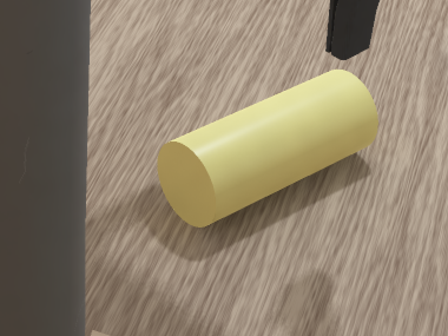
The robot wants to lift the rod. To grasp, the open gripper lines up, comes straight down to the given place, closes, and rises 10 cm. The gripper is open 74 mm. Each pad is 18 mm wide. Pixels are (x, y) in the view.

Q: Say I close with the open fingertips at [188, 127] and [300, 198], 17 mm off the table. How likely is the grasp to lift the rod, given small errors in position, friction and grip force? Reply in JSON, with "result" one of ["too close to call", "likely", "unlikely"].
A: {"result": "likely"}
